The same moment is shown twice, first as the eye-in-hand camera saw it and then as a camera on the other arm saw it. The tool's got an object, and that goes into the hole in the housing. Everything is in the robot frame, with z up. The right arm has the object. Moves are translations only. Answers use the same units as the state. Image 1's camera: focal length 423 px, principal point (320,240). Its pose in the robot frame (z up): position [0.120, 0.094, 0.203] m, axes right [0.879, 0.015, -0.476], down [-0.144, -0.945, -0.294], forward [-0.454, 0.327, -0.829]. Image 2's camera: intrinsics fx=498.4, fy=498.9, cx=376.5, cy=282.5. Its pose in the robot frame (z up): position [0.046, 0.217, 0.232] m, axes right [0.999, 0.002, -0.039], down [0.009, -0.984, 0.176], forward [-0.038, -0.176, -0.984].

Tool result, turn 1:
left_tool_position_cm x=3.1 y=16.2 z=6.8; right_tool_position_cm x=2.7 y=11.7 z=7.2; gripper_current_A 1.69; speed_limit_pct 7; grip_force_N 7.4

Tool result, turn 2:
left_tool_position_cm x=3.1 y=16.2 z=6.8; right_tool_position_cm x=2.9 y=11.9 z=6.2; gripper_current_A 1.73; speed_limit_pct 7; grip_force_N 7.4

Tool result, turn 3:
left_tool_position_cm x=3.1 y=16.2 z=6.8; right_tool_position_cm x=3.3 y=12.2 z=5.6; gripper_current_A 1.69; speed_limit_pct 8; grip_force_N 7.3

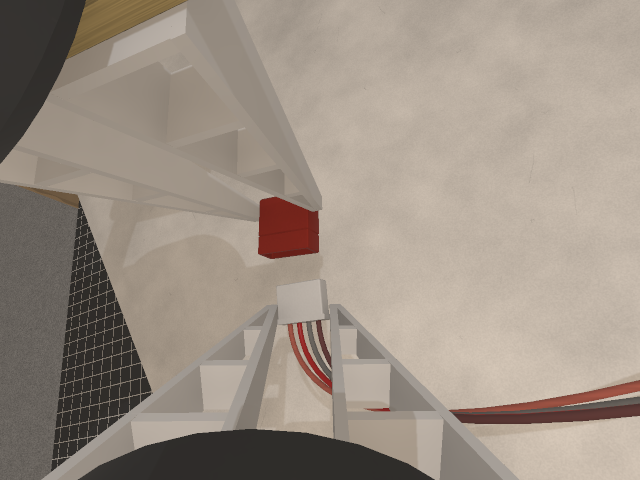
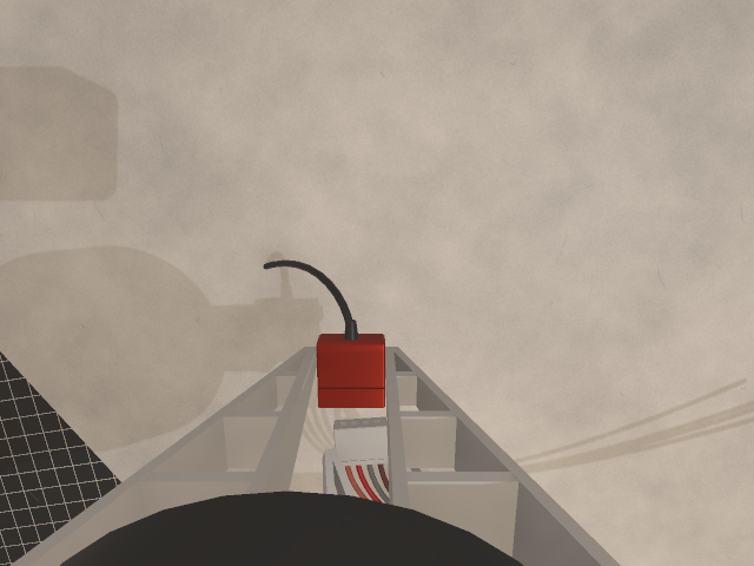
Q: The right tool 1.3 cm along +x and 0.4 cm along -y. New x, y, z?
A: x=4.6 y=11.8 z=5.6
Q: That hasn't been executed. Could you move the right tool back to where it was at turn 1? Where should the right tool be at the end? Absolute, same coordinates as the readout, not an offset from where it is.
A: x=2.7 y=11.7 z=7.2
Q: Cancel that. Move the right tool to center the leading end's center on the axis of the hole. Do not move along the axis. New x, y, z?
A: x=3.1 y=12.2 z=6.2
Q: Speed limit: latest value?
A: 8%
